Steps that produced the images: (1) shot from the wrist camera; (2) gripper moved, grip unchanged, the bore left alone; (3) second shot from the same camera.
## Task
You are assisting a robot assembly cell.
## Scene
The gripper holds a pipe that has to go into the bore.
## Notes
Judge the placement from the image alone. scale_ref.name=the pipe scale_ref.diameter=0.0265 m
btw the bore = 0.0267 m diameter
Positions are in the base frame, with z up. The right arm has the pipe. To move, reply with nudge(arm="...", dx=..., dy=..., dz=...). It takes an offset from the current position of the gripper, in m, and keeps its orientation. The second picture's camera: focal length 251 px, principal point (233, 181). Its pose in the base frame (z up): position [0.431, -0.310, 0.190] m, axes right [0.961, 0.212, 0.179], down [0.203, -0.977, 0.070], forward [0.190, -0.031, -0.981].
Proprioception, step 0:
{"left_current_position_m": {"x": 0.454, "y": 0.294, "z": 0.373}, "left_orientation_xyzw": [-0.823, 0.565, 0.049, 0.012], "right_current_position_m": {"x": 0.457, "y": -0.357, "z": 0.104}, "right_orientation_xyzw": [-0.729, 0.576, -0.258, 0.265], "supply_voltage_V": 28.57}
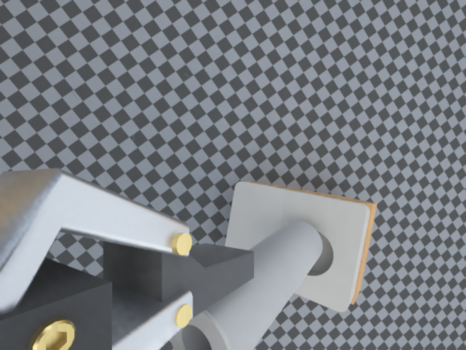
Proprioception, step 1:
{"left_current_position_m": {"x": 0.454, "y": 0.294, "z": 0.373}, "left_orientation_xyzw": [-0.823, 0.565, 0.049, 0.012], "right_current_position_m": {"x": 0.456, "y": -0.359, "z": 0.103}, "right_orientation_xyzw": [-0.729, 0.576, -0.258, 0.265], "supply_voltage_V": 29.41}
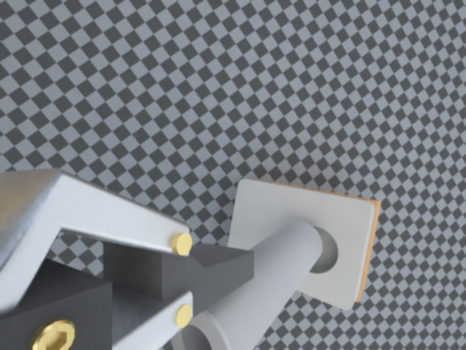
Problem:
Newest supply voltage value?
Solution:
29.41 V

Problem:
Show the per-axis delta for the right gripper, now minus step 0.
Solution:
{"x": -0.001, "y": -0.002, "z": -0.001}
